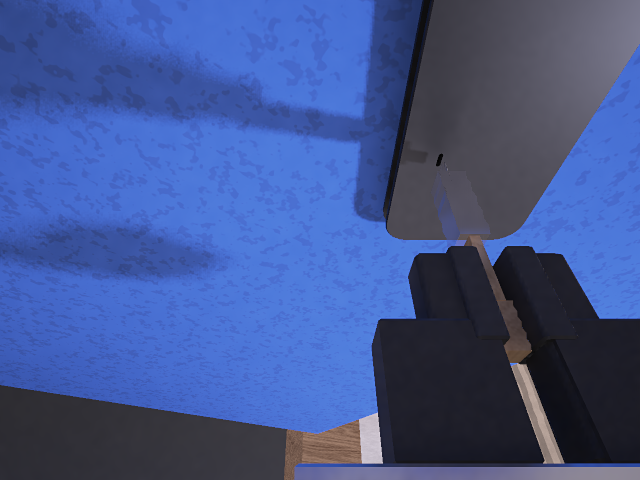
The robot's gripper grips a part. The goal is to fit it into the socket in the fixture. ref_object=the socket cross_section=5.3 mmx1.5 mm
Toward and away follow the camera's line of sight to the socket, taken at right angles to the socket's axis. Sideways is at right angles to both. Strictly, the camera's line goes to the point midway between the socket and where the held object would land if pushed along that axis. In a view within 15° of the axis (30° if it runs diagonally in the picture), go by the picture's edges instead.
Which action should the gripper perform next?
It's lined up and straight, so push it straight in.

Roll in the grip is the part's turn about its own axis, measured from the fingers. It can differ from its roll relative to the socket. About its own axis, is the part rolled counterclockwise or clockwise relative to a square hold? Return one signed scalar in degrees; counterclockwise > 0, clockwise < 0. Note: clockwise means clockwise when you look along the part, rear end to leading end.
0

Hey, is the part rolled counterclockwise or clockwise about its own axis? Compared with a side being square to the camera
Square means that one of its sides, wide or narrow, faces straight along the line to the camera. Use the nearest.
clockwise
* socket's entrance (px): [439, 160]
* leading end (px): [442, 167]
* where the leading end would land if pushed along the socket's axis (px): [439, 160]
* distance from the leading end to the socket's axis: 0.0 mm
